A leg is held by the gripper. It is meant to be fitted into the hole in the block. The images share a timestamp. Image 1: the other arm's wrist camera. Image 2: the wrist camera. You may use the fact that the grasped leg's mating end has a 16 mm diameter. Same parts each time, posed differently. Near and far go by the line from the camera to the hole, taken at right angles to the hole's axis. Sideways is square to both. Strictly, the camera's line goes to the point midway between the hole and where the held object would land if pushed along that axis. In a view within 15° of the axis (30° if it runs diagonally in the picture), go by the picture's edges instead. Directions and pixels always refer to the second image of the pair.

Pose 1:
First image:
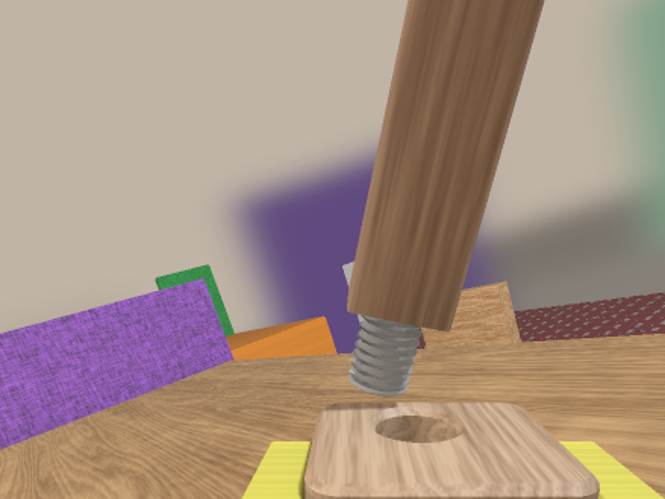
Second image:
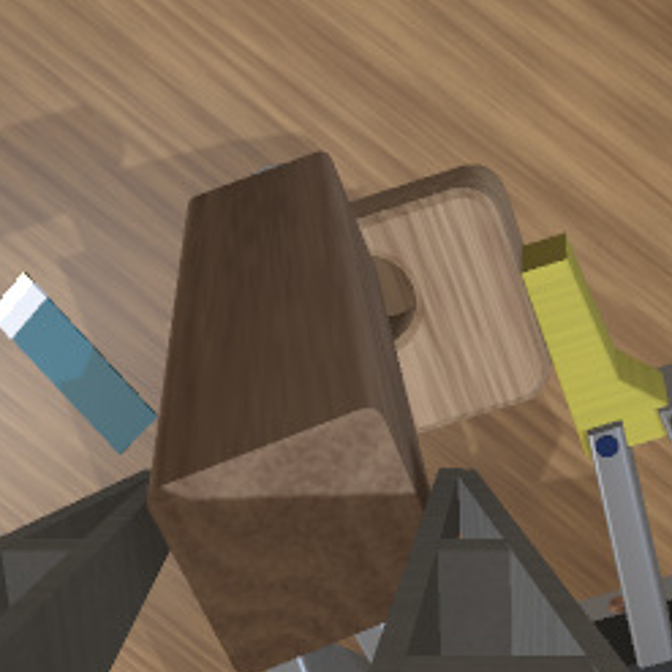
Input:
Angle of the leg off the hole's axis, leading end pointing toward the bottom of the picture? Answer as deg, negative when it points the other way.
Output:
-4

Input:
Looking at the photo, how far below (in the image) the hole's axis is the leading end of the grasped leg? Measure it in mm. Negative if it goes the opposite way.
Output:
-19
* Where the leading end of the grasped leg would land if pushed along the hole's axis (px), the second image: (285, 202)

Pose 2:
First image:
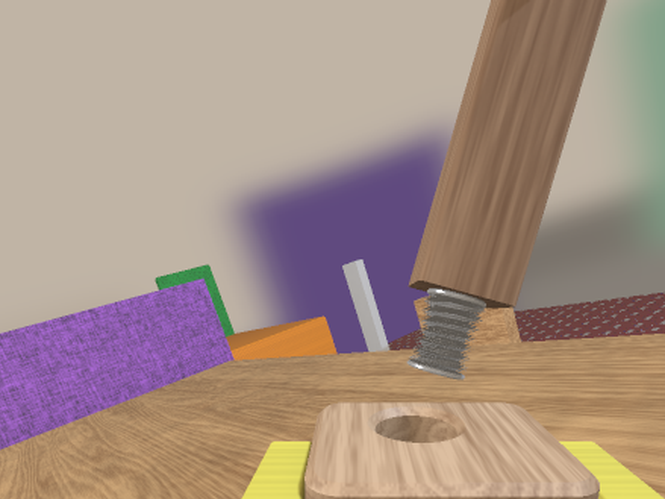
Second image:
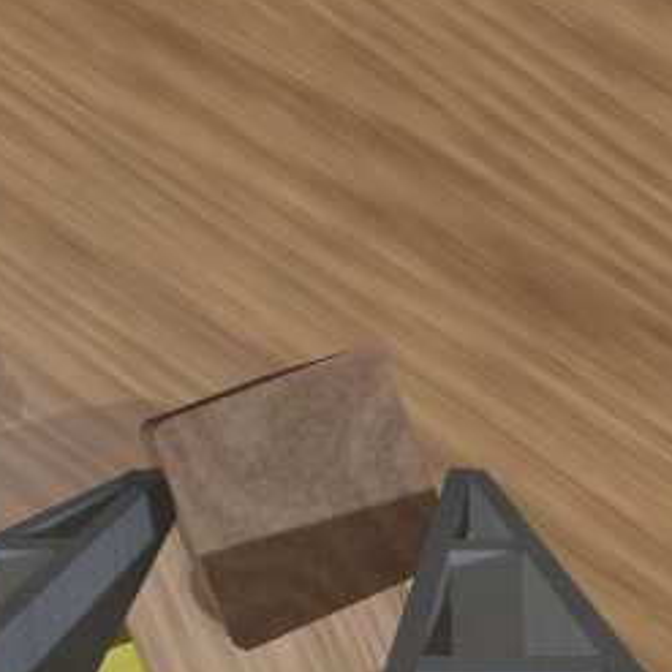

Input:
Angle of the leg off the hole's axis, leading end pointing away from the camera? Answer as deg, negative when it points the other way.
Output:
17

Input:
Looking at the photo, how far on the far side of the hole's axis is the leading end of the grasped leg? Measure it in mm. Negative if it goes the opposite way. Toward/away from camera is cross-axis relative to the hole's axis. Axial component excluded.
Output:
-22
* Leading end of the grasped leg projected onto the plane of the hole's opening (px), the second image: (229, 454)
